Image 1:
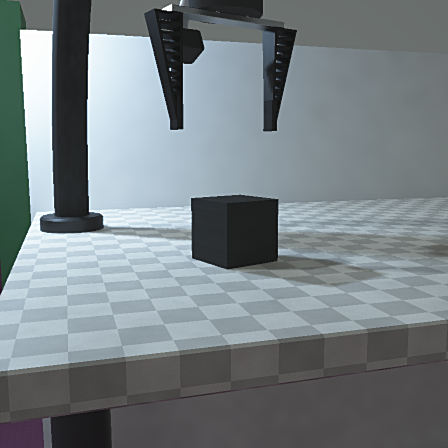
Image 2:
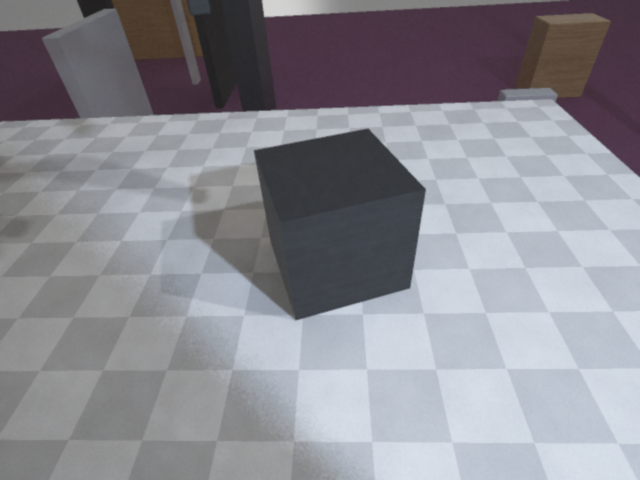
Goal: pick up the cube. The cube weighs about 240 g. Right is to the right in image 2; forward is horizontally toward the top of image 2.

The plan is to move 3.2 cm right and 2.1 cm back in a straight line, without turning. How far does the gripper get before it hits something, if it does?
All the way
